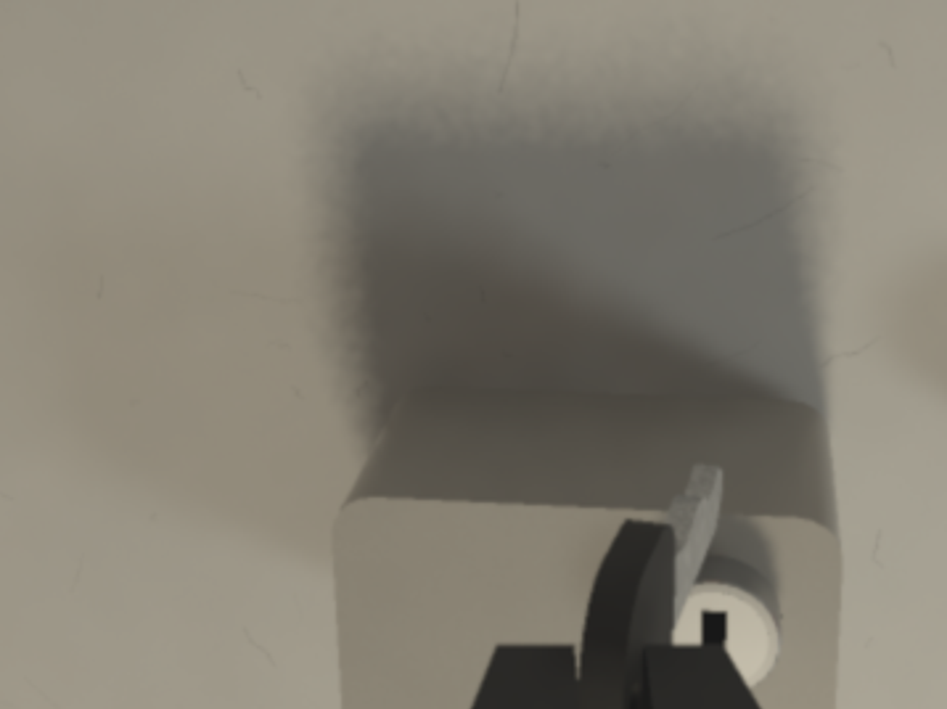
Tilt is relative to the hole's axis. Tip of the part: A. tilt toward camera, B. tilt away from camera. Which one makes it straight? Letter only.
A
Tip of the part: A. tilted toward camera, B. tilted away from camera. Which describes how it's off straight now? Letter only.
B
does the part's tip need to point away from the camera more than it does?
no
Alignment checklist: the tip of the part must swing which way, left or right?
left
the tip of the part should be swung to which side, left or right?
left
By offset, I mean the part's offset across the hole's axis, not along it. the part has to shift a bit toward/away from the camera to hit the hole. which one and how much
away, 36.2 mm
